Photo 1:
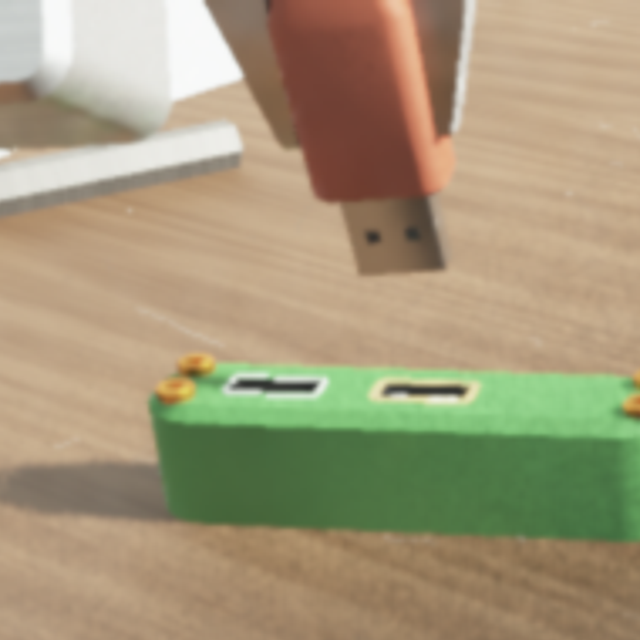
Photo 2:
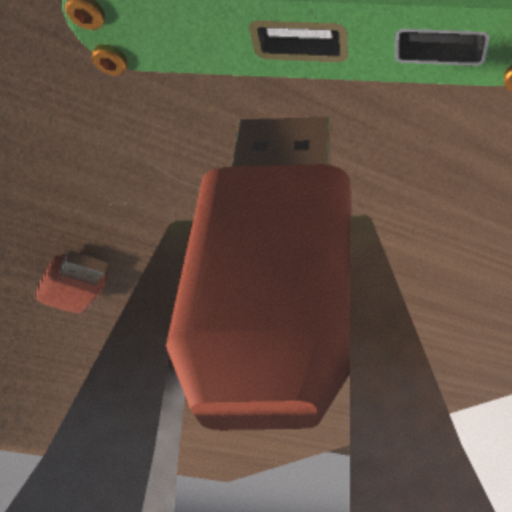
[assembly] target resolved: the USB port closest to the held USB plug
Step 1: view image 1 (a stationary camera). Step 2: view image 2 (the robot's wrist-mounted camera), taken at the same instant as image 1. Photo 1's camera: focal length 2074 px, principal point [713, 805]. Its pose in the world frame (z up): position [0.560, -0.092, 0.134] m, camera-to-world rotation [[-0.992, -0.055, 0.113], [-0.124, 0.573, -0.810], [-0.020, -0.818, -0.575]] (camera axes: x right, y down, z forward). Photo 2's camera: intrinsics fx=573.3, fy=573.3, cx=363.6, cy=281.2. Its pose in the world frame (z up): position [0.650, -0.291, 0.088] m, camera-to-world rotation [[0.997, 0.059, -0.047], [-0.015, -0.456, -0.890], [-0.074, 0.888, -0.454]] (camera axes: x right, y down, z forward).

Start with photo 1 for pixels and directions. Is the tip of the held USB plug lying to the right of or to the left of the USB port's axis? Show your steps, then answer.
Tip at [405, 266], USB port at [425, 391]
Gap along the axis ≈ 18.0 mm
Pushed straight in, it lands at [419, 393]
Its miss has a component of 5.6 px left
Scale that way ≈ 7.31 px/mm
Offset = 5.6 / 7.31 = 0.8 mm
Answer: left
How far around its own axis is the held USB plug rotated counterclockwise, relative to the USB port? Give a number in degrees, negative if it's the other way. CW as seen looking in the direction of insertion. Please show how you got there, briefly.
Across its tip, its midline runs from [362, 269] to [449, 263]
Matched to the USB port, that would run from [362, 269] to [449, 264]
So it's rolled about 1° counterclockwise
Answer: 1
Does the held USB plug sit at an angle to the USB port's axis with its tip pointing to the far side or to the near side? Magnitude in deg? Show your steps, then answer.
If it were straight, the held USB plug would be seen about 70° from end-on
It's seen about 63° from end-on
Its rear end leans 70 - 63 = 7° to the near side, so its tip points to the far side
Answer: far side, 7°
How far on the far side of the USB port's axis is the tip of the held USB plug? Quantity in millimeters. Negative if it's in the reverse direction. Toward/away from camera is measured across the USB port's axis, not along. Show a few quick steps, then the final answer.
Photo 1: tip at [405, 266], USB port at [425, 391]
Photo 2: tip at [286, 130], USB port at [299, 41]
Let g be the gap along the axis, d the offset away from photo 1's camera, and s the offset to the right in photo 1
s ≈ -0.8 mm
In photo 1 it looks 16.3 mm out along the axis: 0.92 g + 0.4 d = 16.3
In photo 2 it looks 0.4 mm across the axis (right is positive): 0.51 d - 0.86 s = 0.4
Solving: g = 18.0 mm, d = -0.6 mm
Answer: -0.6
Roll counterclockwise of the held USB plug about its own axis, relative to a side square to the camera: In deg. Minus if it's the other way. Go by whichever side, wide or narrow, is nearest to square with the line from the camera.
-18
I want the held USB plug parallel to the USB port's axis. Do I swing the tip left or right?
left
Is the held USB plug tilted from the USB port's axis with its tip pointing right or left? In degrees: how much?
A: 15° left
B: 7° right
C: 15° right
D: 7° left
B
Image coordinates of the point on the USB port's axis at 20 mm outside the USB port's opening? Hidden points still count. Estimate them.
[409, 250]
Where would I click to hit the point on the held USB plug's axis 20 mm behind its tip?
[370, 123]
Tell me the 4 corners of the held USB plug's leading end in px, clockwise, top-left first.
[366, 261], [452, 255], [446, 272], [358, 278]
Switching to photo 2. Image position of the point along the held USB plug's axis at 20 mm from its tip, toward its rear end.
[274, 244]
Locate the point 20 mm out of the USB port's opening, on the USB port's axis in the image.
[280, 145]
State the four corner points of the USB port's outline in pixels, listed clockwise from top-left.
[256, 26], [339, 30], [340, 56], [261, 53]
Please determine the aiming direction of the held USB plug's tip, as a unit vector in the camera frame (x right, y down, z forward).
[-0.01, -0.81, 0.58]
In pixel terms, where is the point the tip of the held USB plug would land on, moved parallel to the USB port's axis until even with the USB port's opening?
[302, 38]
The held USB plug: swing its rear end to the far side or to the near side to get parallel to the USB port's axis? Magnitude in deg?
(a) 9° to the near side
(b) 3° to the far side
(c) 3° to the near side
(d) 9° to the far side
d
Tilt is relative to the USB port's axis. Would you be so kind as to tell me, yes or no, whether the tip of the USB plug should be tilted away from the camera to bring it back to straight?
No
